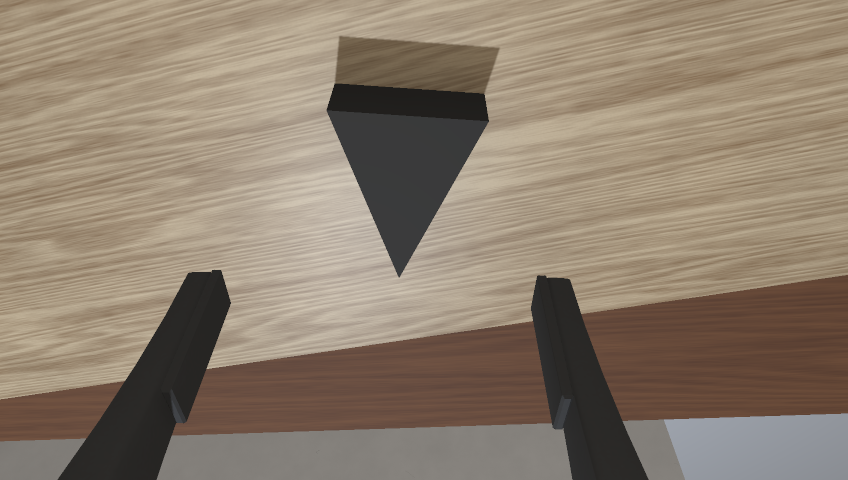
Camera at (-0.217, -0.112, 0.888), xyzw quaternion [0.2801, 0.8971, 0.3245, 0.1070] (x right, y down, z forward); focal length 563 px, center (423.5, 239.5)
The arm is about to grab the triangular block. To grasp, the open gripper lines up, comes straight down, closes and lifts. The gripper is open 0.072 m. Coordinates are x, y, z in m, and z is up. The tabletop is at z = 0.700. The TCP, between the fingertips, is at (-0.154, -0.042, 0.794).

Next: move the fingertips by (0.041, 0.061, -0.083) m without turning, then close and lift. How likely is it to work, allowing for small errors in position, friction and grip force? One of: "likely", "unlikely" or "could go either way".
could go either way

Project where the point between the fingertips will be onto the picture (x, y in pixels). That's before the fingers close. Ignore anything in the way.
(405, 272)
